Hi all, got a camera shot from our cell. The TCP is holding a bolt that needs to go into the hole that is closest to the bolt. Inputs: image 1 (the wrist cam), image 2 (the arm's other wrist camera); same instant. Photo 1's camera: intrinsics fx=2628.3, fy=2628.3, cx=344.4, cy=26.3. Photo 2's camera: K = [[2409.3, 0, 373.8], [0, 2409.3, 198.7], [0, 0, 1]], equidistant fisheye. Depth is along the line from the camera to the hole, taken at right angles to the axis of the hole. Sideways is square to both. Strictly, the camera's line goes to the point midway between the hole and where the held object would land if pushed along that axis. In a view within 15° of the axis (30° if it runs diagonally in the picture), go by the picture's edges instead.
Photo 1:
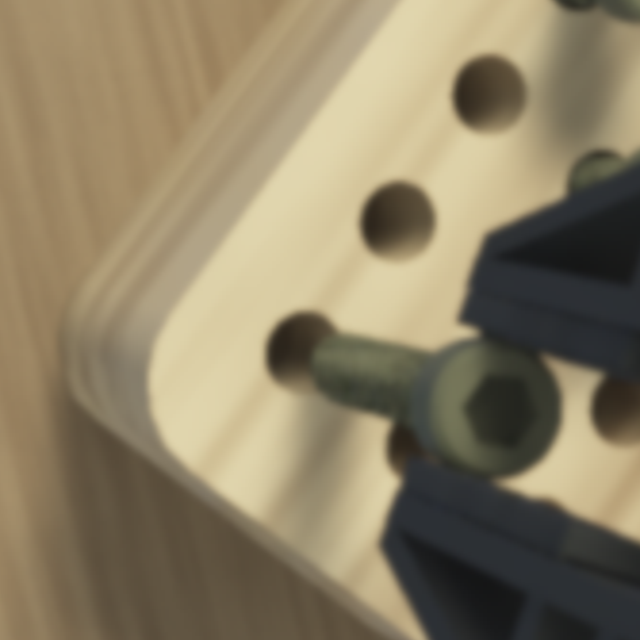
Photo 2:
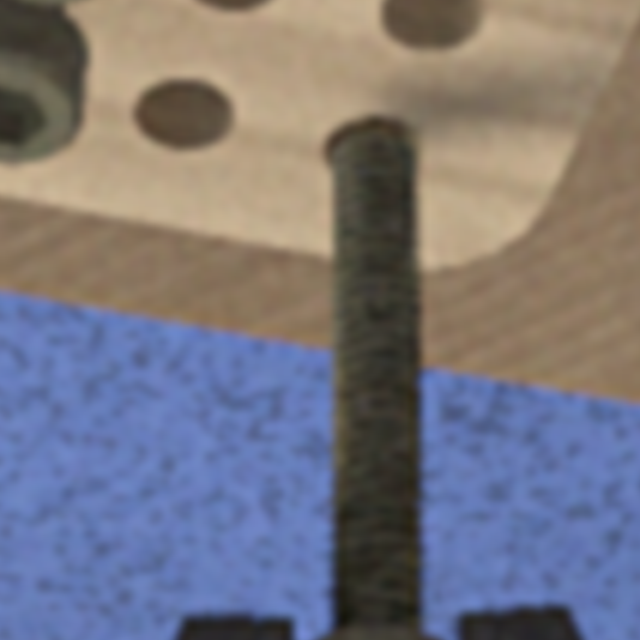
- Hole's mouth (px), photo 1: (304, 352)
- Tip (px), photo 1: (343, 367)
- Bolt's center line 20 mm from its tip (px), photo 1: (408, 385)
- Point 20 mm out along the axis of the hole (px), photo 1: (391, 383)
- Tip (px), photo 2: (375, 154)
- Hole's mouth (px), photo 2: (373, 151)
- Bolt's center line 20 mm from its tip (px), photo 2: (376, 407)
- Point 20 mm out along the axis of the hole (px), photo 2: (379, 376)
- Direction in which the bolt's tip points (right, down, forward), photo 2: [0.00, -0.81, 0.59]
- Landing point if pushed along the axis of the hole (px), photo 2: (374, 124)
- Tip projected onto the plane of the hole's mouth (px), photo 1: (331, 363)
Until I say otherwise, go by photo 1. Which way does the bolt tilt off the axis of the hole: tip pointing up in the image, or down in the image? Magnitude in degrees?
1° down
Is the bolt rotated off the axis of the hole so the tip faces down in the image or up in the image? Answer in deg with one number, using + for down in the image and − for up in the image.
1
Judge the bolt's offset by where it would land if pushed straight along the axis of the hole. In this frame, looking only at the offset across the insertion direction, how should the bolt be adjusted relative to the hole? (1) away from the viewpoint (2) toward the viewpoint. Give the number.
2
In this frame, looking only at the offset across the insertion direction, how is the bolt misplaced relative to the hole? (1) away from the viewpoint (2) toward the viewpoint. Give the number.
1
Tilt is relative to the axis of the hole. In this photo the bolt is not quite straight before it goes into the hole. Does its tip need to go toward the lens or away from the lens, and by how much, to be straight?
Toward the lens, 7°
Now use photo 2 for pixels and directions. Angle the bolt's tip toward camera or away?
away
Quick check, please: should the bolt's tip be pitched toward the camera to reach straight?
No
